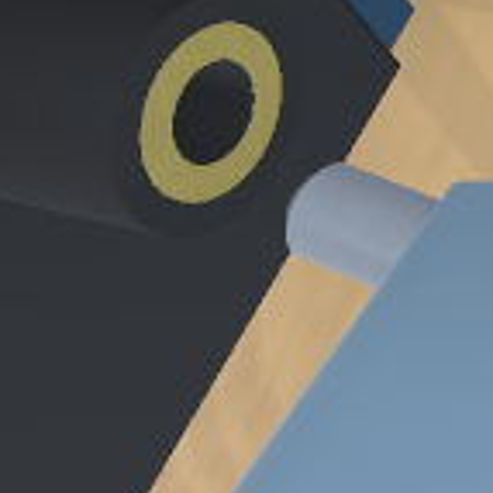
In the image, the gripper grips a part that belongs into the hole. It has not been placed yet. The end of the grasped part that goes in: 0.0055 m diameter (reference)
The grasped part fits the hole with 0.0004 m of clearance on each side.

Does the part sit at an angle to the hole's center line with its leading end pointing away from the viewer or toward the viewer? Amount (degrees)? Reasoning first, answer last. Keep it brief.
If it were straight, the part would be seen about 53° from end-on
It's seen about 57° from end-on
Its back end leans 57 - 53 = 4° away from the viewer, so its leading end points toward the viewer
Answer: Toward, 4°

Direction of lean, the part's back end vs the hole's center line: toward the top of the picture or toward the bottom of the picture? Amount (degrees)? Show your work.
Leading end at [311, 204]
10 mm back along its center line: [459, 264]
If it were straight, that would be at [463, 237]
The difference has a component of 28.1 px toward the bottom of the picture
At about 19.21 px/mm, that's 28.1 / 19.21 = 1.5 mm
Its back end leans asin(1.5 / 10) = 9° that way, so its leading end points toward the top of the picture
Answer: Down, 9°
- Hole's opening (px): [214, 111]
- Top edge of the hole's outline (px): [231, 60]
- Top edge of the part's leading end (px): [326, 172]
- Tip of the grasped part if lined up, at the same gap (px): [328, 134]
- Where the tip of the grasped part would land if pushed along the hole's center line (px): [196, 180]
